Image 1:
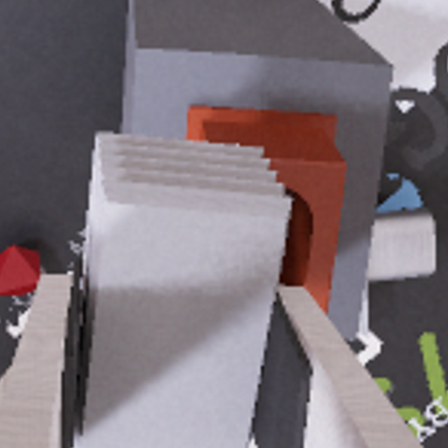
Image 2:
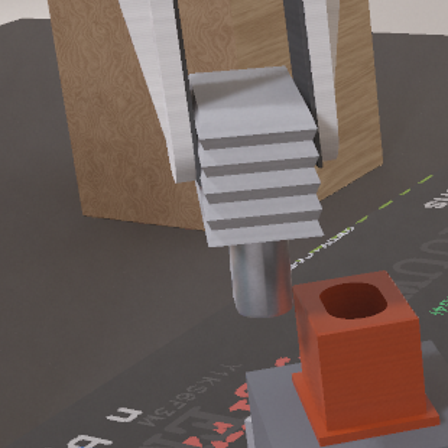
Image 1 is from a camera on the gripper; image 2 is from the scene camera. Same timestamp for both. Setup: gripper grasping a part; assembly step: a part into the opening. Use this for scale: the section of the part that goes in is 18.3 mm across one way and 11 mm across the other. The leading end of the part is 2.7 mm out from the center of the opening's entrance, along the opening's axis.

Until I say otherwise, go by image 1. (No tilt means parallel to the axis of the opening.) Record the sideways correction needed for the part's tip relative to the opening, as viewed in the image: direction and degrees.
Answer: Right, 2°
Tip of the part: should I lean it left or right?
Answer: Right.
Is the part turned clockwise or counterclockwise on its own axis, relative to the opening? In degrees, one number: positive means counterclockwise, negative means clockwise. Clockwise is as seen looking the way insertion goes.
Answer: -3
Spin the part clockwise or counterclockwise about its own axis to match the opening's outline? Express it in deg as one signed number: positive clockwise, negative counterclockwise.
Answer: -3
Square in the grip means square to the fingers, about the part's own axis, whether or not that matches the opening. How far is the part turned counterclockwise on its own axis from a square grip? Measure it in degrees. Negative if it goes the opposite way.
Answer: -3
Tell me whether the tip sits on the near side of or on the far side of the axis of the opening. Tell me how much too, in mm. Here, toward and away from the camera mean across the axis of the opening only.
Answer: near side, 5.2 mm
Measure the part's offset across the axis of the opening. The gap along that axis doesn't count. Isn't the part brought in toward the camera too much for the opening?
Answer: Yes
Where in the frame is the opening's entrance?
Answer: (270, 248)
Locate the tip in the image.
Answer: (150, 245)
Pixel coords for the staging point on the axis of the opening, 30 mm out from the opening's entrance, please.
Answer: (299, 333)
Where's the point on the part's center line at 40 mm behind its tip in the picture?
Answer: (173, 369)
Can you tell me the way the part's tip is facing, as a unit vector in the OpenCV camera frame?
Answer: [-0.03, -0.41, 0.91]
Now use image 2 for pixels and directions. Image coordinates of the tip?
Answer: (263, 301)
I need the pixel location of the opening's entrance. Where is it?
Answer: (353, 300)
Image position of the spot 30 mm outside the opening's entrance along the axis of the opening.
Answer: (338, 154)
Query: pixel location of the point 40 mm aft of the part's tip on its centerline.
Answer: (247, 100)
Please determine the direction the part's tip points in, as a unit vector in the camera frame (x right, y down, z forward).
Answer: [0.04, 0.94, 0.35]
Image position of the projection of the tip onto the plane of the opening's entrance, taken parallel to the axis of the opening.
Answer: (264, 314)
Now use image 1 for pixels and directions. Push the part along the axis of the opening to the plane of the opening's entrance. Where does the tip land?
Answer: (150, 238)
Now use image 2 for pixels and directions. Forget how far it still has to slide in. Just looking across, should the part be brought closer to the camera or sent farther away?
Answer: farther away
